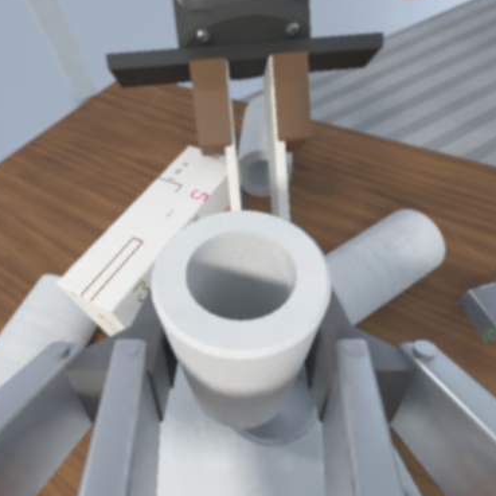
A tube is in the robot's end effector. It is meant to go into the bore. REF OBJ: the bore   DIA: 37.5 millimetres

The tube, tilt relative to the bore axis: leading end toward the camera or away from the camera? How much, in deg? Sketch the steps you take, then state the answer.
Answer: If it were straight, the tube would be seen about 20° from end-on
It's seen about 19° from end-on
Its rear end leans 20 - 19 = 1° toward the camera, so its leading end points away from the camera
Answer: 1° away
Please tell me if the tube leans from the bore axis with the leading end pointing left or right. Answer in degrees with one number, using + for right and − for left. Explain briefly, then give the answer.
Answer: Leading end at [241, 375]
50 mm back along its center line: [241, 306]
If it were straight, that would be at [219, 306]
The difference has a component of 21.1 px right
At about 4.21 px/mm, that's 21.1 / 4.21 = 5.0 mm
Its rear end leans asin(5.0 / 50) = 6° that way, so its leading end points left
Answer: -6
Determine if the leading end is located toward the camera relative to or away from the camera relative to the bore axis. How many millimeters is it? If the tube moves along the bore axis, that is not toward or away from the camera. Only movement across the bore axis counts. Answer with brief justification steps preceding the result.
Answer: Leading end at [241, 375], bore at [269, 389]
Gap along the axis ≈ 16.3 mm
Pushed straight in, it lands at [245, 389]
Its miss has a component of 5.3 px away from the camera
Scale that way ≈ 2.45 px/mm
Offset = 5.3 / 2.45 = 2.2 mm
Answer: 2.2 mm away
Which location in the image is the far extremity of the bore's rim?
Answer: [260, 347]
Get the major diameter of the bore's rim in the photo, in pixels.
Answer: 94
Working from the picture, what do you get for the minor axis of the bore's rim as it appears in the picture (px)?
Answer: 92
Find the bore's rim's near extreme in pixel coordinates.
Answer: [280, 438]
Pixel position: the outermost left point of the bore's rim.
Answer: [224, 399]
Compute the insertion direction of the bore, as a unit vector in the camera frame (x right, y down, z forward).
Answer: [0.10, 0.52, 0.85]
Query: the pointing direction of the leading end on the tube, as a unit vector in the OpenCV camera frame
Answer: [0.00, 0.52, 0.86]
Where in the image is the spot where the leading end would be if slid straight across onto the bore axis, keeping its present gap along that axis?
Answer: [268, 376]
